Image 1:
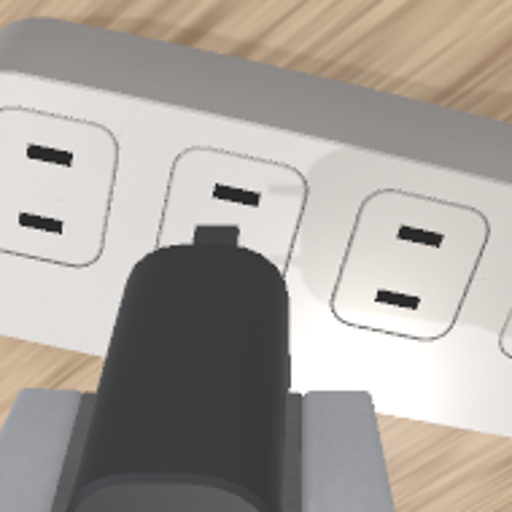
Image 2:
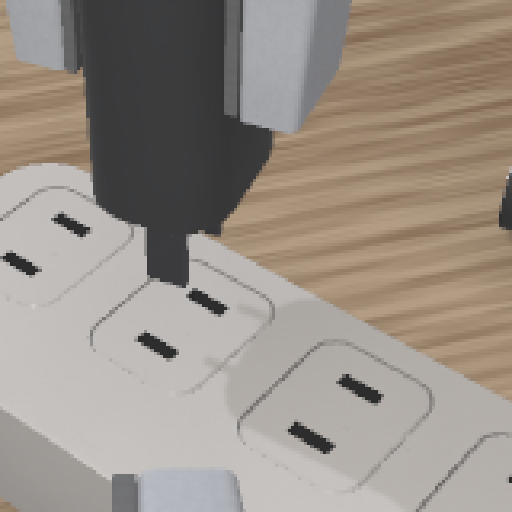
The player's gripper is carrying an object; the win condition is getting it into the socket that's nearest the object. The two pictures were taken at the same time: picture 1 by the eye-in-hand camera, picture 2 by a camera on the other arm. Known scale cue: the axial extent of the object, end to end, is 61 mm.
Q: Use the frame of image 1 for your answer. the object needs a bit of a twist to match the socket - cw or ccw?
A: cw

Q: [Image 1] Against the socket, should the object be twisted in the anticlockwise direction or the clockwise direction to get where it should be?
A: clockwise

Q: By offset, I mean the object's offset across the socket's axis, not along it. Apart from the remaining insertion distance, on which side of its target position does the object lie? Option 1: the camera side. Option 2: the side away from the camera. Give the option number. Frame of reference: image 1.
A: 1

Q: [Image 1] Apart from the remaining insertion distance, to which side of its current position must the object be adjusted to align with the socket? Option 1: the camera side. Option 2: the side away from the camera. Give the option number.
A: 2

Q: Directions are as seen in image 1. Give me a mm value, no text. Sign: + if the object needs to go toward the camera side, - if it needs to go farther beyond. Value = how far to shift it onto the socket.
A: -2
